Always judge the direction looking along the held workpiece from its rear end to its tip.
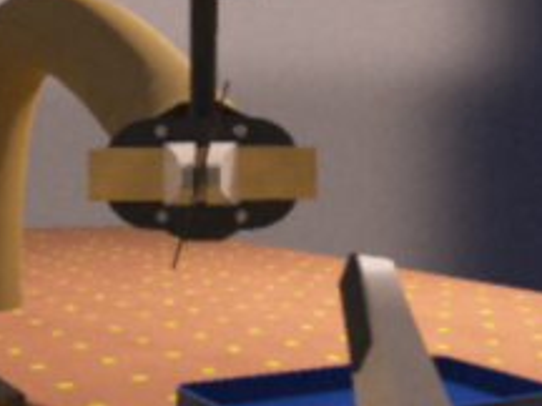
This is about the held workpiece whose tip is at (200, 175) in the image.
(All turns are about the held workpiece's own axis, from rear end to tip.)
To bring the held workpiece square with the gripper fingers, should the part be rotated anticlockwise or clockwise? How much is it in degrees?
17° clockwise
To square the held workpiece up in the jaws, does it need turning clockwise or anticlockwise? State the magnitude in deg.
17° clockwise
